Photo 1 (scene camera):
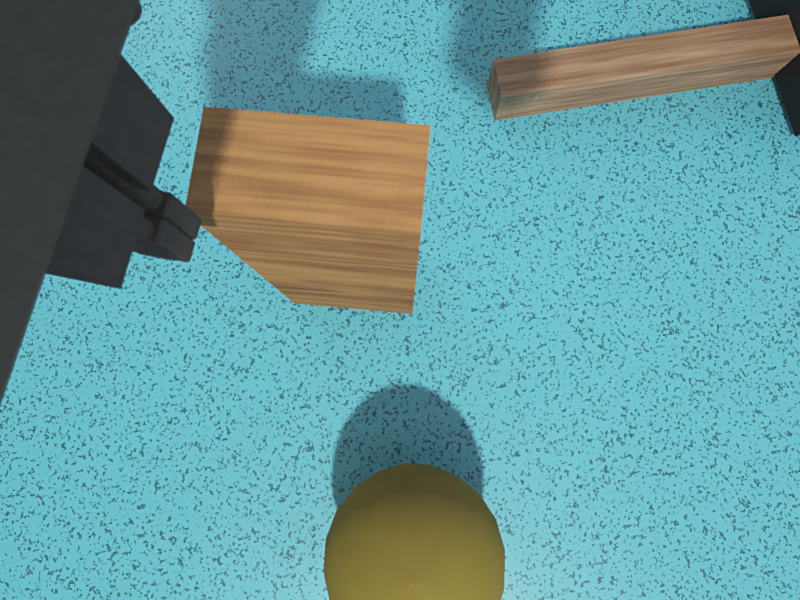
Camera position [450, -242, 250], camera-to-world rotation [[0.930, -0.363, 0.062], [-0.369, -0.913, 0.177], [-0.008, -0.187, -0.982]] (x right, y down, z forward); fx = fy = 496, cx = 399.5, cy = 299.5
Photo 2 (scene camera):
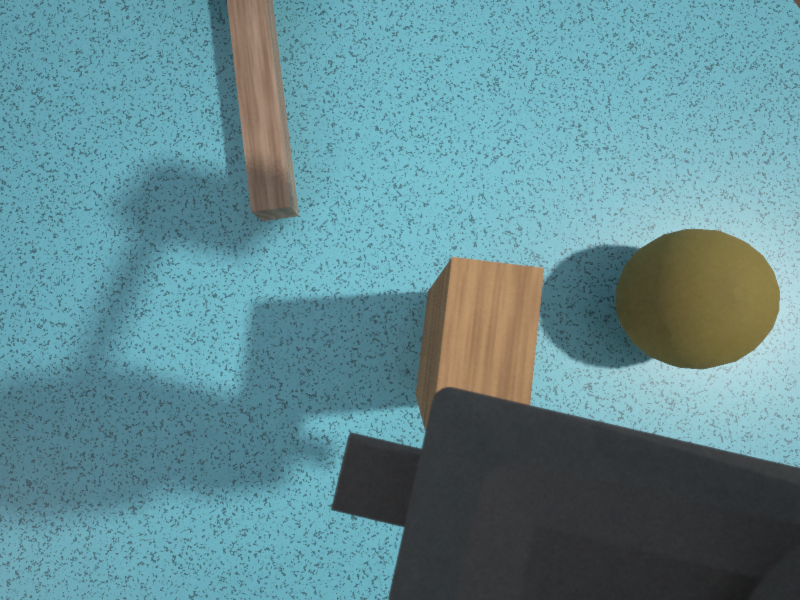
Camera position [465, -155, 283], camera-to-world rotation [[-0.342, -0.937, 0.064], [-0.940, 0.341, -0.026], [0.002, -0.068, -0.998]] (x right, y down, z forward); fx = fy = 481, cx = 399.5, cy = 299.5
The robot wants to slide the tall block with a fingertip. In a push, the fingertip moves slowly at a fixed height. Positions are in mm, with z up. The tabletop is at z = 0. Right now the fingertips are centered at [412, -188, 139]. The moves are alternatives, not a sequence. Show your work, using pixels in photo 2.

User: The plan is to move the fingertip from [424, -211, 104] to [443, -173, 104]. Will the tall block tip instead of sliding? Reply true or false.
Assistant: Center of mass: [461, 349]
Path: [579, 387] to [464, 373]
The push is 104 mm up, and the edge of the base is 16 mm past the center of mass.
Tipping takes table friction over about 0.2, and most tables have more.
Answer: true

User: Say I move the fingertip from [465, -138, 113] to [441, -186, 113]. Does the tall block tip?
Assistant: Center of mass: [461, 349]
Path: [351, 349] to [505, 368]
The push is 113 mm up, and the edge of the base is 15 mm past the center of mass.
Tipping takes table friction over about 0.1, and most tables have more.
Answer: Yes
